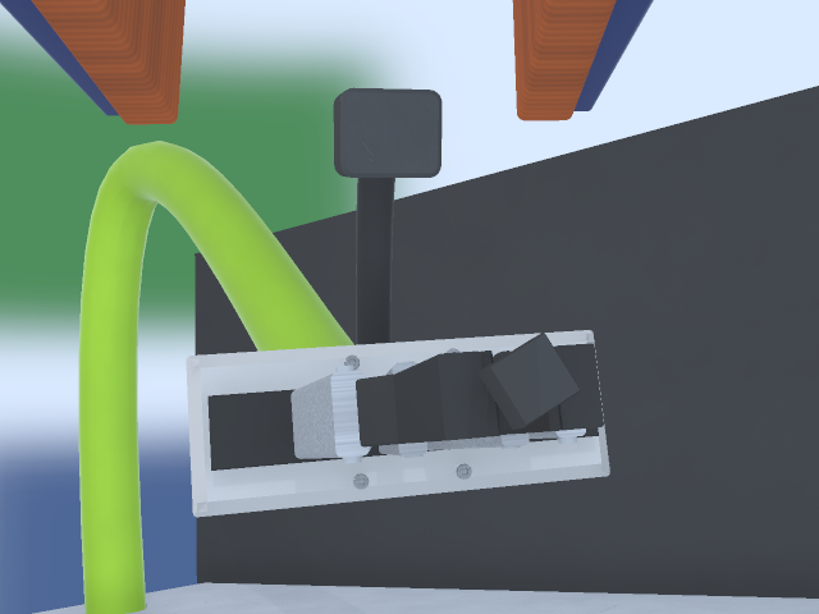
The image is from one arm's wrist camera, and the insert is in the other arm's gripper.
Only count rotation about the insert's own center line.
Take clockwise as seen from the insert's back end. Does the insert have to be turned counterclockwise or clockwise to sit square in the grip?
Counterclockwise

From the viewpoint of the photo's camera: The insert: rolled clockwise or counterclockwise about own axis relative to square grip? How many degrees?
Counterclockwise, 26°

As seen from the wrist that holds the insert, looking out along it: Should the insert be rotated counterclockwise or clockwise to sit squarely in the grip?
Counterclockwise

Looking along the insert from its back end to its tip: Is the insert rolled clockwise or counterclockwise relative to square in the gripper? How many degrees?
Clockwise, 26°
